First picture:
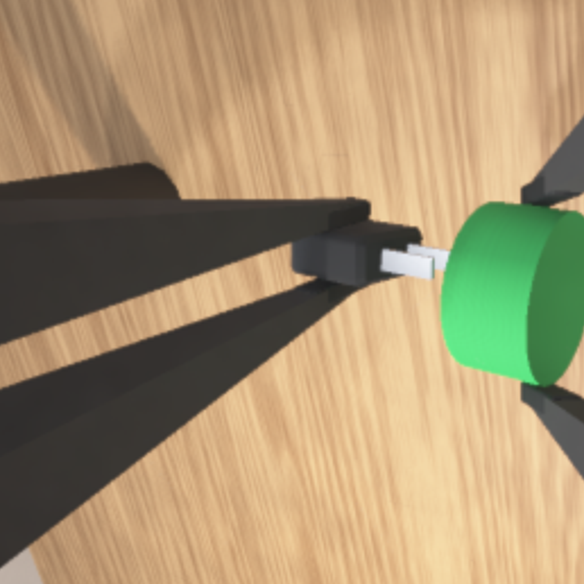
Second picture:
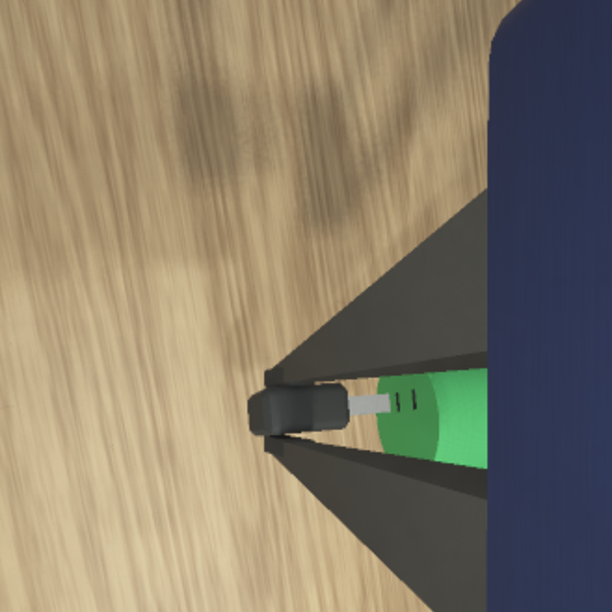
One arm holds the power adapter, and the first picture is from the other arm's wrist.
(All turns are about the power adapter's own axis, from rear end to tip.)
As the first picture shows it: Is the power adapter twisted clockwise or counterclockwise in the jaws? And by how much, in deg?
clockwise, 4.3 degrees
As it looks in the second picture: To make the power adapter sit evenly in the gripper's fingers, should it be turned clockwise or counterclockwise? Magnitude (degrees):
clockwise, 4.3 degrees
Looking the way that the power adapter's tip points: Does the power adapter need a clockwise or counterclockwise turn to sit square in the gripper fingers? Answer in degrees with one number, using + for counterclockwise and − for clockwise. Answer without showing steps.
-4.3
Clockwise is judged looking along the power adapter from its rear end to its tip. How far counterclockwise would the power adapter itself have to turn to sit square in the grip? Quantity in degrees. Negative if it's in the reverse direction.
-4.3
